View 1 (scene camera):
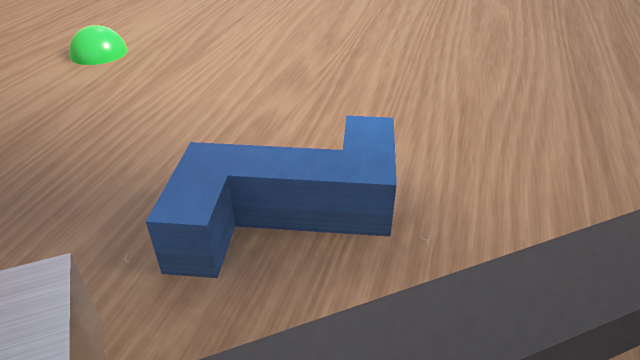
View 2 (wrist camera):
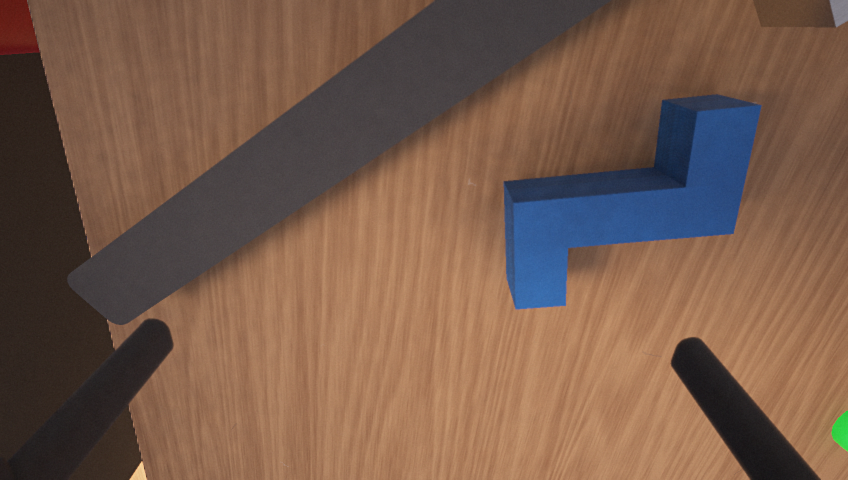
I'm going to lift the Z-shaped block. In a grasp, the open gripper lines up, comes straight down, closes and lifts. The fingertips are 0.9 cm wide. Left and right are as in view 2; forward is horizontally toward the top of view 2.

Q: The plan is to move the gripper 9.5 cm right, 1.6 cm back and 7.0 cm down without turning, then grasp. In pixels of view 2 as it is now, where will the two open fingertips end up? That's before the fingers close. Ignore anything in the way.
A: (537, 253) and (827, 263)

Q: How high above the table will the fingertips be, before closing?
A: 0.9 cm

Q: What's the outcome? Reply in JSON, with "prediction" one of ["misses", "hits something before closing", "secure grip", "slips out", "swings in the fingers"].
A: {"prediction": "hits something before closing"}

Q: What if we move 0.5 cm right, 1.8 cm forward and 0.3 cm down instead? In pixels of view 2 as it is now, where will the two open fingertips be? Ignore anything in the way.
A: (187, 254) and (710, 272)

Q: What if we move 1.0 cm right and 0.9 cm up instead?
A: (200, 361) and (741, 380)

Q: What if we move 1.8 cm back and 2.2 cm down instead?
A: (232, 334) and (615, 347)
